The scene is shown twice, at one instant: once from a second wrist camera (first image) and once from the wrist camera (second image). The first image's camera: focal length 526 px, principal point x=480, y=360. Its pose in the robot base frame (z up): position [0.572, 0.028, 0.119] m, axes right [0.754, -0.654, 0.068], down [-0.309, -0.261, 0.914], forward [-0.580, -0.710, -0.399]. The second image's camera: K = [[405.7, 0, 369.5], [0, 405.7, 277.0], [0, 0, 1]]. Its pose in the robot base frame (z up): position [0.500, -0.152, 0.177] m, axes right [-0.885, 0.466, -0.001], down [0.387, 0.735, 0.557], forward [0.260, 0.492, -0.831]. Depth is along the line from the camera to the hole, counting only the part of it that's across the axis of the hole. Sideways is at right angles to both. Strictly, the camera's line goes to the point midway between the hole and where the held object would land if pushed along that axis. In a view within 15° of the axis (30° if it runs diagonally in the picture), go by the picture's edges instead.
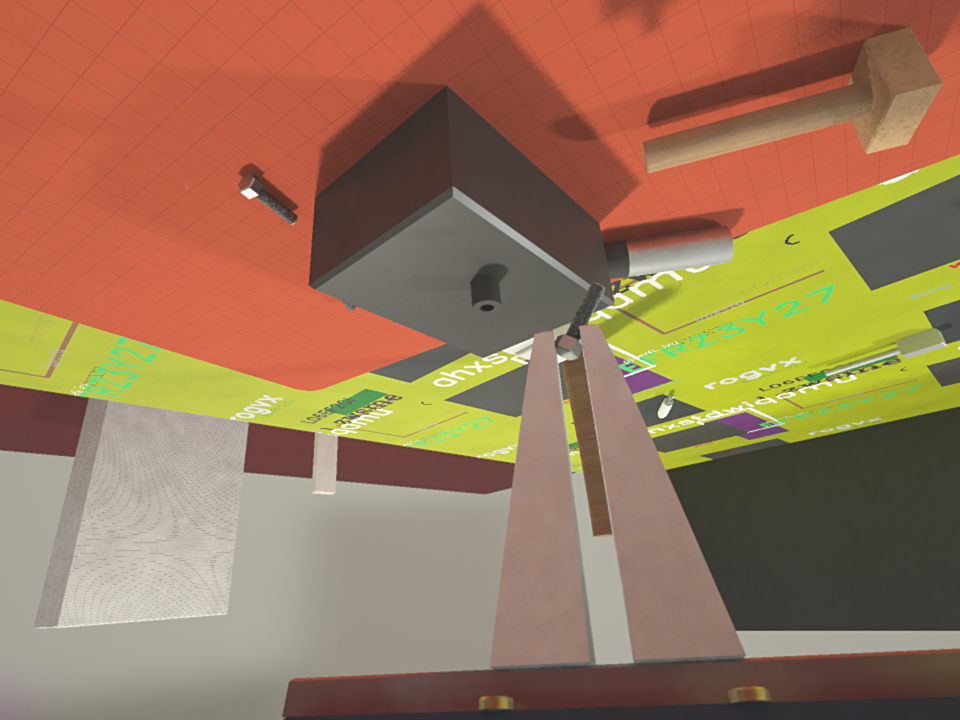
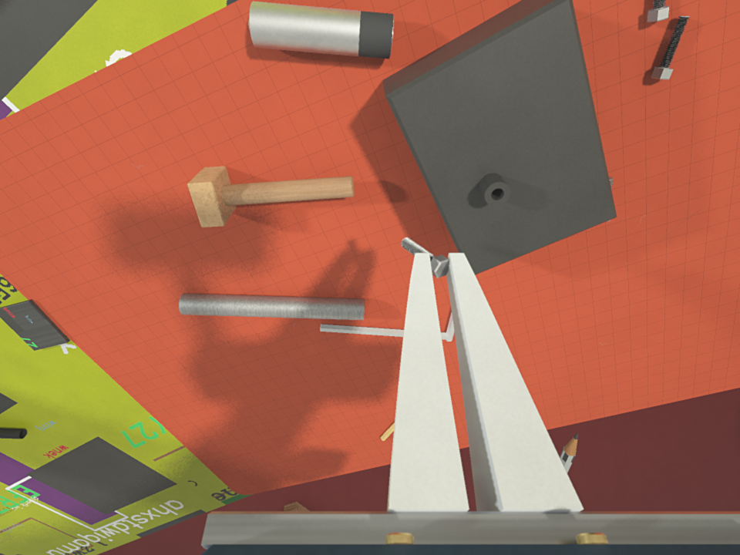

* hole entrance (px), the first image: x=486, y=308
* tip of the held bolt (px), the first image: x=598, y=286
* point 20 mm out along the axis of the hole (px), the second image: x=514, y=219
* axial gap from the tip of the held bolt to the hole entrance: 8 mm
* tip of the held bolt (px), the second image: x=405, y=242
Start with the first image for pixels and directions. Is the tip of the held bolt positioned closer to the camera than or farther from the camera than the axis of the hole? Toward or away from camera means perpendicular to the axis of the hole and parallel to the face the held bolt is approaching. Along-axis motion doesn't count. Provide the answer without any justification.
closer
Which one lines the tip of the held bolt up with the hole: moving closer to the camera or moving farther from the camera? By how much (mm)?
farther, 17 mm
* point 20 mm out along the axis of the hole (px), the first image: x=492, y=369
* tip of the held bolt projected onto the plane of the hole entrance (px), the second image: x=403, y=232
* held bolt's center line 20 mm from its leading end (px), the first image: x=565, y=351
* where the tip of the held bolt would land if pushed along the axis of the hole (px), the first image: x=593, y=261
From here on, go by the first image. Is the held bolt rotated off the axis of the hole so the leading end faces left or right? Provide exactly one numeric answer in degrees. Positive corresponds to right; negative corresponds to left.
32
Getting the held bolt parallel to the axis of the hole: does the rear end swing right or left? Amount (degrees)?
right, 32°
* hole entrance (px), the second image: x=497, y=194
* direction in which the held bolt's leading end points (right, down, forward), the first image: [0.47, -0.85, 0.25]
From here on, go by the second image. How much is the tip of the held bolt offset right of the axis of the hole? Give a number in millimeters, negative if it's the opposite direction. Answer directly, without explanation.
-36
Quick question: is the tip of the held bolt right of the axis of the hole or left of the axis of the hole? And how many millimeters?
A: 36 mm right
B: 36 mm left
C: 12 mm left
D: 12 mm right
B
